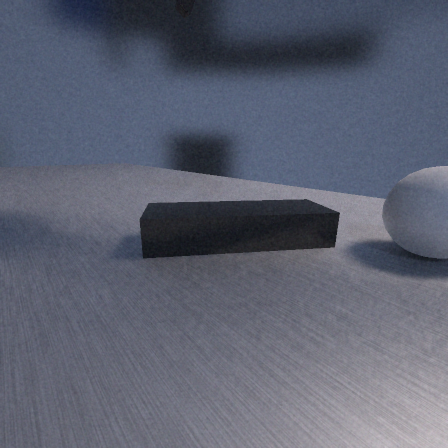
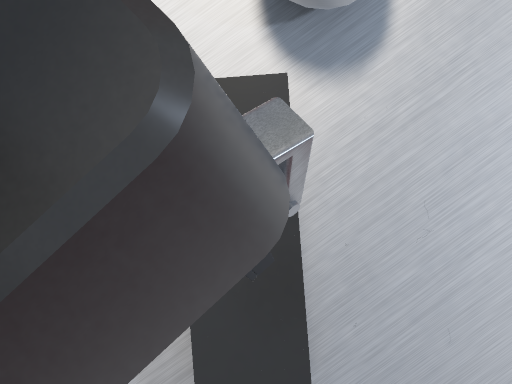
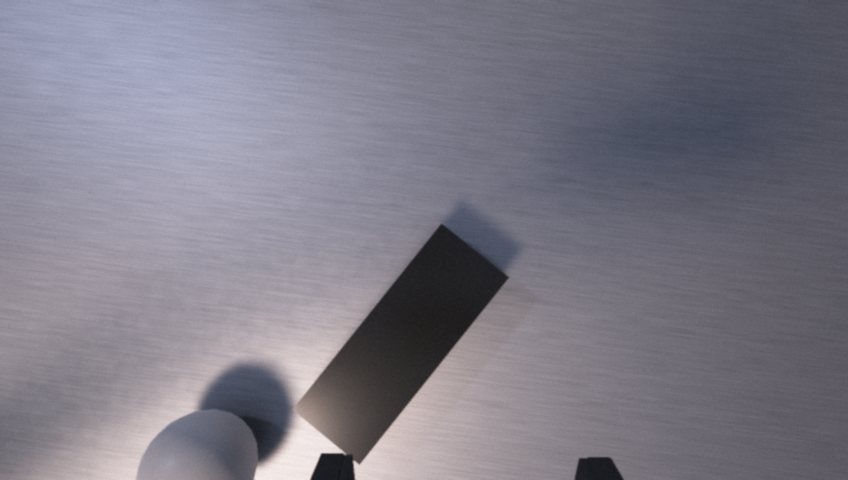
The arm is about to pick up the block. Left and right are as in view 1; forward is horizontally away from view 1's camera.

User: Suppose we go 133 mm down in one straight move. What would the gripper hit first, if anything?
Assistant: Nothing
